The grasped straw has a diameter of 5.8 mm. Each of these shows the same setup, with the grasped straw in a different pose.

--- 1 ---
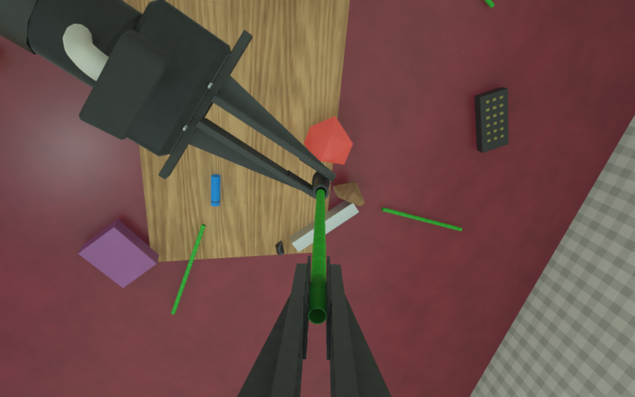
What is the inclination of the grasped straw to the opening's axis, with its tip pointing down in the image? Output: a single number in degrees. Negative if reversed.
0.0
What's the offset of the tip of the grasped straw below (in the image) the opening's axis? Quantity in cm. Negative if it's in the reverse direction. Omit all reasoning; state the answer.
0.0
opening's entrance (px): (320, 192)
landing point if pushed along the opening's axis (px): (320, 193)
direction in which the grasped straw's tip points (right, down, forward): [0.01, -0.25, 0.97]
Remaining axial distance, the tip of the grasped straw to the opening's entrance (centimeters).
Can't tell exactly from nearly end-on: about 0 to 1 cm. A look from the side would help.

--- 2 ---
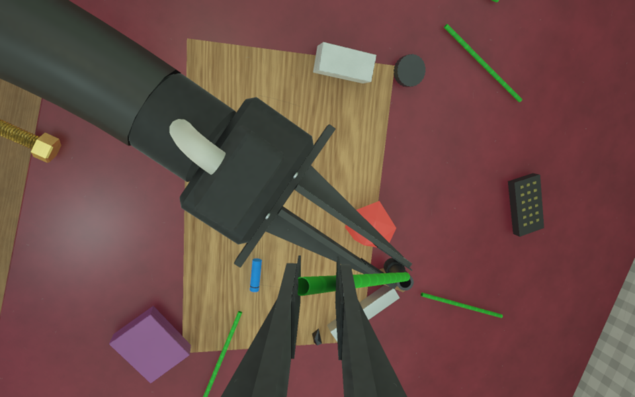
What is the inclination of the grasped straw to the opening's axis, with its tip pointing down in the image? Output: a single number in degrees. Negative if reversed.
12.0
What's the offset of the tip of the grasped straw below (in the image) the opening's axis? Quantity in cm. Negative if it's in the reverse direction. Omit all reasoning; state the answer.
-0.4
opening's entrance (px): (405, 282)
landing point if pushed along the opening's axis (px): (405, 276)
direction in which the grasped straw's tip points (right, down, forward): [0.41, 0.16, 0.90]
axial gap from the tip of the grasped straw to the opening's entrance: 0.1 cm

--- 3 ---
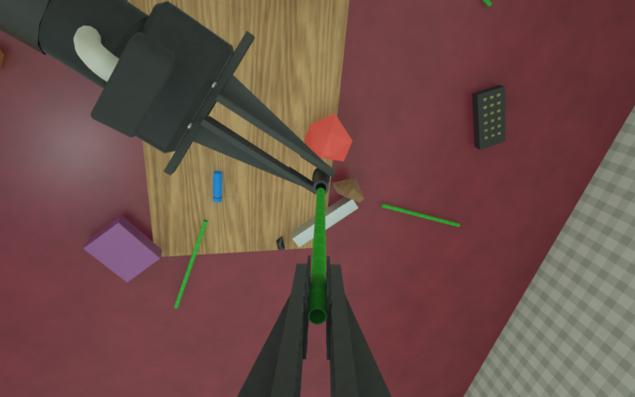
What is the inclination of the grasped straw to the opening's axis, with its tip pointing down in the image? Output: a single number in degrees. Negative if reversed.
0.0
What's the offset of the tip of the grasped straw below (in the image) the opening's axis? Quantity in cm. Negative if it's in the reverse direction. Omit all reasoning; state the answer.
0.0
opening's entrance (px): (320, 188)
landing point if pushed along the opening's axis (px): (320, 188)
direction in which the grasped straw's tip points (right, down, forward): [0.01, -0.26, 0.97]
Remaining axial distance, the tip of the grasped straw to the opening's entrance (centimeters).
Can't tell exactly from nearly end-on: about 0 to 2.1 cm. A look from the side would help.

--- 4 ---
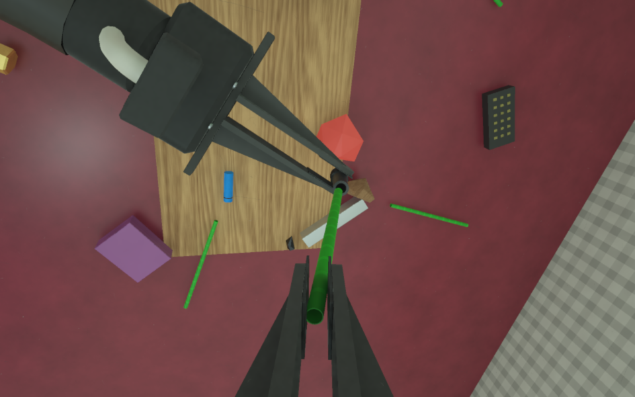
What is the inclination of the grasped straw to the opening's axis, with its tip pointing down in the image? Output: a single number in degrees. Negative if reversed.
-0.1
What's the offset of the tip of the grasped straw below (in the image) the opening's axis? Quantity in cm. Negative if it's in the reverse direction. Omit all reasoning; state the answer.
0.0
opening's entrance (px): (341, 188)
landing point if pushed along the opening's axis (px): (337, 187)
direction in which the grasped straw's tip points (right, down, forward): [0.10, -0.26, 0.96]
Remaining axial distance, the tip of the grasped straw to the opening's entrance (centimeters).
Can't tell exactly from nearly end-on: about 0 to 2.2 cm. A look from the side would help.

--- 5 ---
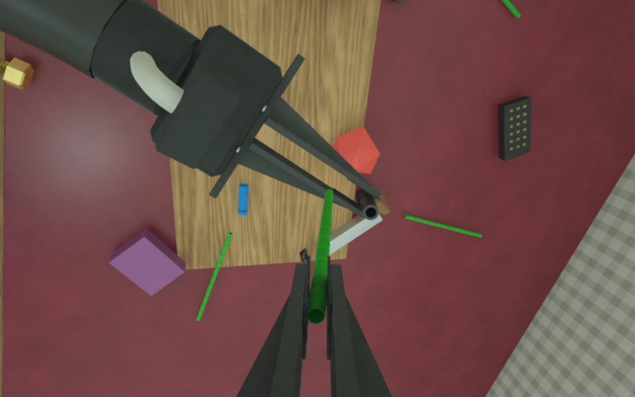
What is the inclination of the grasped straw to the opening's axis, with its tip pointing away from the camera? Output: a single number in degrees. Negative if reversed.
0.9
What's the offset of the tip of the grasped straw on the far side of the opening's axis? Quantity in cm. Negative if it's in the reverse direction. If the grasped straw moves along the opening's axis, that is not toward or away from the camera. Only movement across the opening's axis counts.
-2.2
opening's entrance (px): (371, 212)
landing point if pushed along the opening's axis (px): (329, 192)
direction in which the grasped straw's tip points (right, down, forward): [0.06, -0.25, 0.97]
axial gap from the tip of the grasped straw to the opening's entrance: 0.3 cm

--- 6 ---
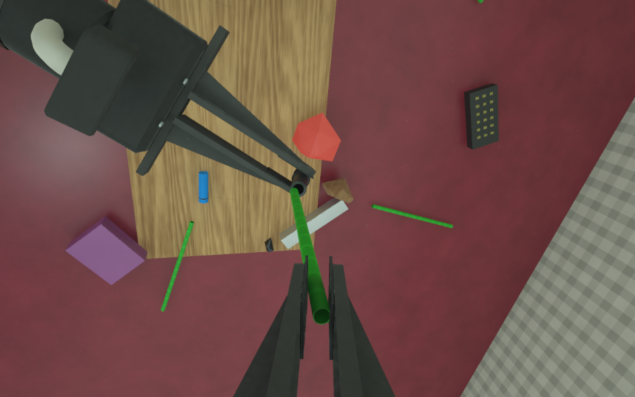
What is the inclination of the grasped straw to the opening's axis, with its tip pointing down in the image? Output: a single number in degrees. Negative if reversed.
-0.1
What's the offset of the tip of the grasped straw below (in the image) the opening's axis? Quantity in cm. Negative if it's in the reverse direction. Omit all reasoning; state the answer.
0.2
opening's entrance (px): (298, 189)
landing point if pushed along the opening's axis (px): (294, 191)
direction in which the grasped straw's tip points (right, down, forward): [-0.11, -0.26, 0.96]
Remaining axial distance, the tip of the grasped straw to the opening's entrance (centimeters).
Can't tell exactly from nearly end-on: about 0 to 1 cm. A look from the side would help.

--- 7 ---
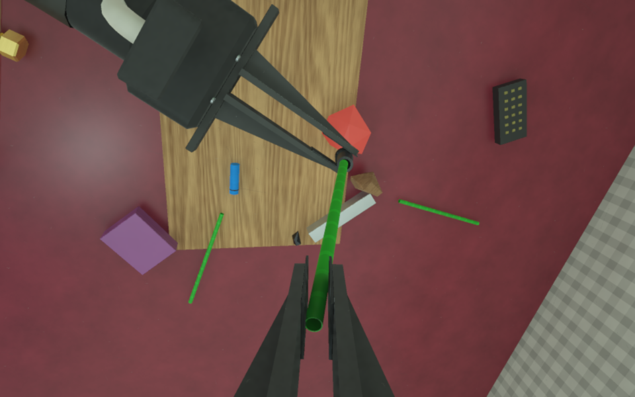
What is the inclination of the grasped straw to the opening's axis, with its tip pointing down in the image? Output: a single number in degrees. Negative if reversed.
-10.3
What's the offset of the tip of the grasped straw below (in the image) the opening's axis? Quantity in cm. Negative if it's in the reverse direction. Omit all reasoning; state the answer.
-0.2
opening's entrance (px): (345, 164)
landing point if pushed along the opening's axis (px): (343, 161)
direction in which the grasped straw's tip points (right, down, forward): [0.12, -0.40, 0.91]
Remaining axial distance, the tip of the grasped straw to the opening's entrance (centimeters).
Can't tell exactly from nearly end-on: about 0 to 2.1 cm. A look from the side would help.
